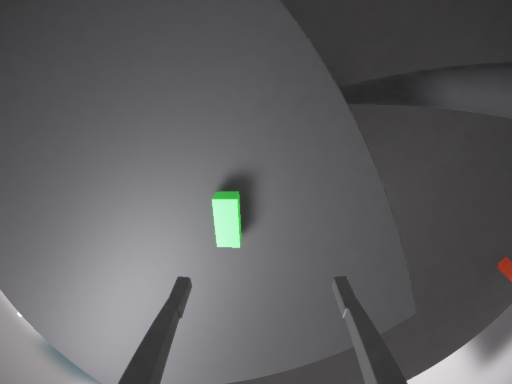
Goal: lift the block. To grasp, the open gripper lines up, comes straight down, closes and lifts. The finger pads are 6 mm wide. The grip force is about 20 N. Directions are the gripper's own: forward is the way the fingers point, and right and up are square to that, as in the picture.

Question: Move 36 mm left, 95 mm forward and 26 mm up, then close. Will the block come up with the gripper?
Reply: No

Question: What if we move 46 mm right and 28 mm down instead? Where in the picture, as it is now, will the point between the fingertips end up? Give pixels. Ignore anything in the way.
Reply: (330, 310)

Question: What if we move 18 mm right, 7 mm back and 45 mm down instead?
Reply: (288, 335)

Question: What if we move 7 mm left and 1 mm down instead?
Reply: (249, 286)
